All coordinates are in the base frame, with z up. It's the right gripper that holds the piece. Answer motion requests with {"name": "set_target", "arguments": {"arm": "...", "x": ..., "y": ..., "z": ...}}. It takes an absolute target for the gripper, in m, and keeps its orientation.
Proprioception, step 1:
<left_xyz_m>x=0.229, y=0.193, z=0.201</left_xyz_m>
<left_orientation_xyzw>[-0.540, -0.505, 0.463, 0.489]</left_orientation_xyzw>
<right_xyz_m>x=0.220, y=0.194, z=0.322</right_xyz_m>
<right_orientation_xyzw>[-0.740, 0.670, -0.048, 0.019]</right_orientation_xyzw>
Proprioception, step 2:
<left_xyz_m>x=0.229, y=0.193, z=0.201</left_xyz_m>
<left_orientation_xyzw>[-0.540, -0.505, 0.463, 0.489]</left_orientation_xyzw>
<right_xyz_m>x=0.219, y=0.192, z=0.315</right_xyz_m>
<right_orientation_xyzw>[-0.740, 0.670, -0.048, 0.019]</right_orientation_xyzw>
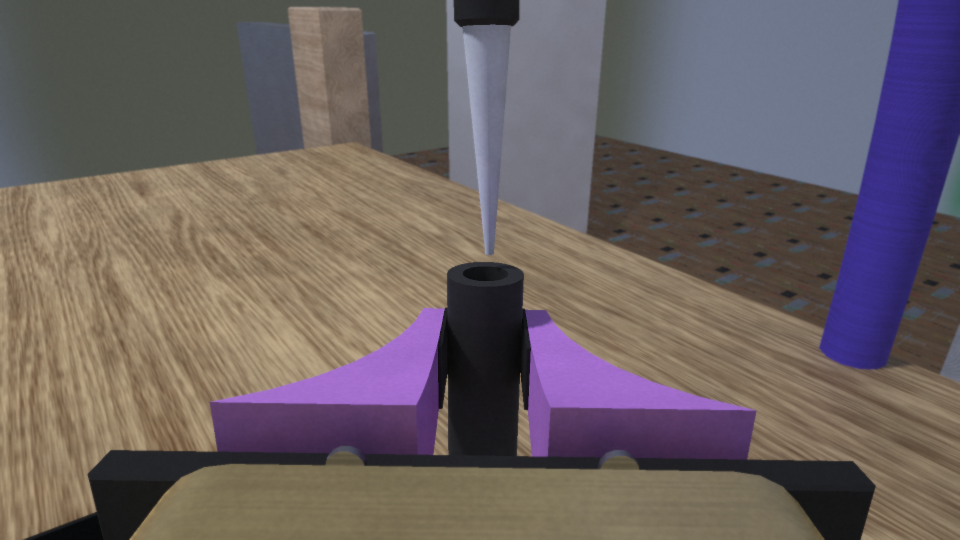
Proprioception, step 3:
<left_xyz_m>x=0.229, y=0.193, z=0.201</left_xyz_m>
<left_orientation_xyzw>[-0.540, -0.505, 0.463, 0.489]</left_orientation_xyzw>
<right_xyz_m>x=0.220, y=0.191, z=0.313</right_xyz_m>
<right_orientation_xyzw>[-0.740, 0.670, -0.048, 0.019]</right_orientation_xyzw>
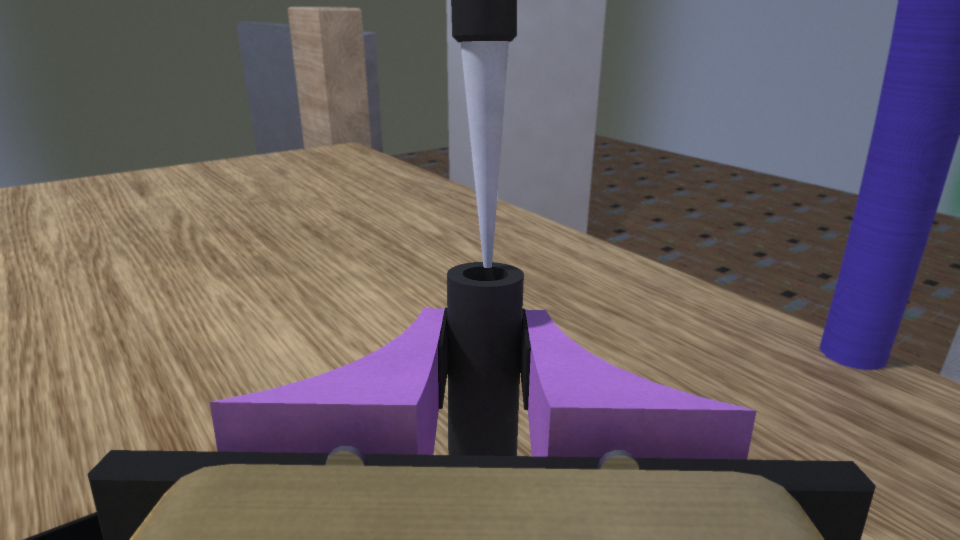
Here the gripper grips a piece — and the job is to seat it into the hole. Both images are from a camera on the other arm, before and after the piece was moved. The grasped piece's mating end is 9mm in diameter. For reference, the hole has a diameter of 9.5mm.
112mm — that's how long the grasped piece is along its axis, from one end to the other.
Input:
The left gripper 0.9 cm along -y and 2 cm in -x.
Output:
{"name": "set_target", "arguments": {"arm": "left", "x": 0.209, "y": 0.184, "z": 0.201}}
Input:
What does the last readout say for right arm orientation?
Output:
[-0.740, 0.670, -0.048, 0.019]
